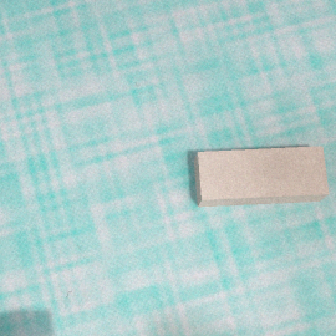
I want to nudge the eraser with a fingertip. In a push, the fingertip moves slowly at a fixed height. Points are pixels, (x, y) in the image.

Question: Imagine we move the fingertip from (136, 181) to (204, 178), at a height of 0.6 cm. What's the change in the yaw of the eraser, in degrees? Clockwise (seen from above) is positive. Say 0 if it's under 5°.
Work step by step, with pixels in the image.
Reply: In the image, it goes mostly right.
The center of mass is at (259, 177).
The push's line passes through the center of mass.
Pushing right, through the center of mass, slides it with almost no turn.
Answer: 0
